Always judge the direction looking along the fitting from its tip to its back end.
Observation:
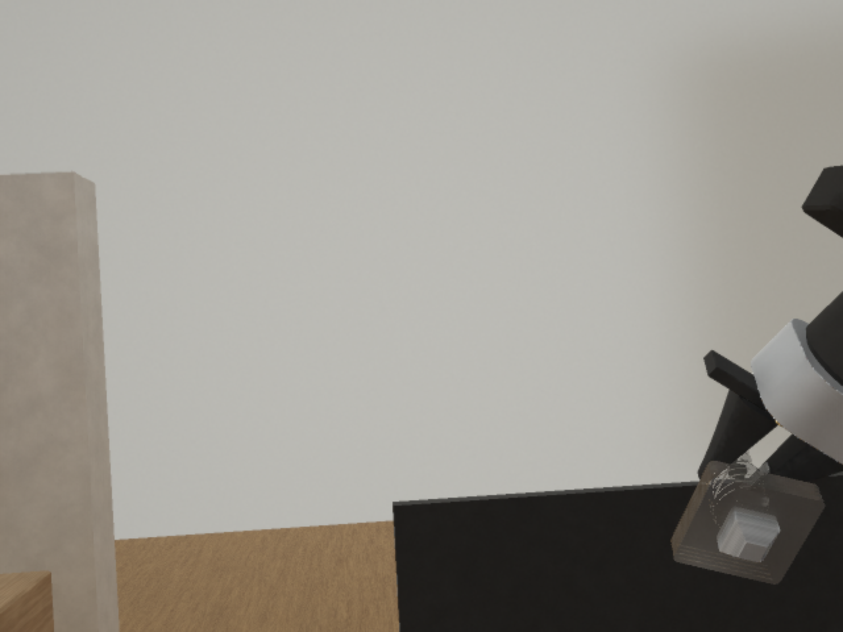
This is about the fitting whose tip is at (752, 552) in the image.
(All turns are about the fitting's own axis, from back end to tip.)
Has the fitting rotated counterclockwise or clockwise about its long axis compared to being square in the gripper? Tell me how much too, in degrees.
19° counterclockwise
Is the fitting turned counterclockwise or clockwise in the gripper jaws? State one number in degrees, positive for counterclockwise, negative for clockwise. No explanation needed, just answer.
+19
